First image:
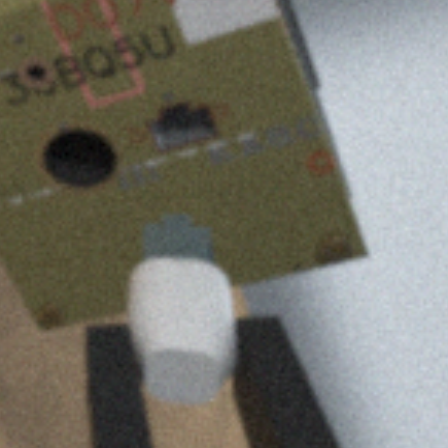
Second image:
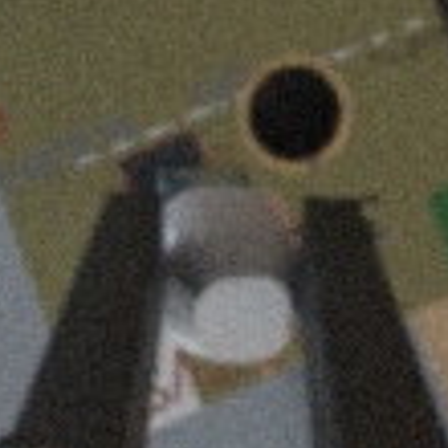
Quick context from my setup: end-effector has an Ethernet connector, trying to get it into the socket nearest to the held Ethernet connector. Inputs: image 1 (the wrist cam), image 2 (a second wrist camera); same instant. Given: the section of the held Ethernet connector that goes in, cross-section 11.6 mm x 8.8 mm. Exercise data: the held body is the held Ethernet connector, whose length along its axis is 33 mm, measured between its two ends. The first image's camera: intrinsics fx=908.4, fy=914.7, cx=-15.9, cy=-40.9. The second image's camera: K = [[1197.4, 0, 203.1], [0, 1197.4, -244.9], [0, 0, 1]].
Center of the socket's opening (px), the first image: (182,129)
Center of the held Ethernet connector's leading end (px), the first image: (176,240)
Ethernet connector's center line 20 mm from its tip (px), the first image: (179,316)
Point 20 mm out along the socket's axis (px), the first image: (189,194)
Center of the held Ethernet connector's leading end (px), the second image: (200,189)
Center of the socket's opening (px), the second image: (164,168)
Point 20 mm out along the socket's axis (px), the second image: (176,207)
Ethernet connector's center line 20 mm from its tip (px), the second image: (224,261)
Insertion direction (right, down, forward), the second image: [-0.12, 0.06, 0.99]
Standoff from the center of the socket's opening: 0.0270 m
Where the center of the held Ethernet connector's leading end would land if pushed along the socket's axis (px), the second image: (181,138)
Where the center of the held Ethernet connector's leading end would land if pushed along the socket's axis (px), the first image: (169,147)
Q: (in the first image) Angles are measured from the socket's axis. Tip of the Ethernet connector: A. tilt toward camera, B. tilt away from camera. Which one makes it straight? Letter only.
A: A
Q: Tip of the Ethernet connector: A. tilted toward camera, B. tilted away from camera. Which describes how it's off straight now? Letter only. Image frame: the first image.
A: B
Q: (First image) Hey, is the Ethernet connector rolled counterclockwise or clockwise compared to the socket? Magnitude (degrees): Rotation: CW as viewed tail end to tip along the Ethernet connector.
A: 21.1° clockwise
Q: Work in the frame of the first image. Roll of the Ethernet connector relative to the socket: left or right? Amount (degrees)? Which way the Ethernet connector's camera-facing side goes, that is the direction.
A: 21.1° right
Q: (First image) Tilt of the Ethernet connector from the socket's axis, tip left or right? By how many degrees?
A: 0.8° right
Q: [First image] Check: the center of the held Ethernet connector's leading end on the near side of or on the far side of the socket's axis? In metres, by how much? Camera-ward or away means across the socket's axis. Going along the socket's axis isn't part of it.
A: 0.0043 m to the far side
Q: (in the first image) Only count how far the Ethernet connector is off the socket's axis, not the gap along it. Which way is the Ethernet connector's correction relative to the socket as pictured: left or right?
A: Right
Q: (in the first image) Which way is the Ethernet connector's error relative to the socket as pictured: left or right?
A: Left
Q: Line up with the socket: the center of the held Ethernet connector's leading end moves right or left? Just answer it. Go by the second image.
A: Left
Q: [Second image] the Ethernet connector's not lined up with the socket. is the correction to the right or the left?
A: to the left
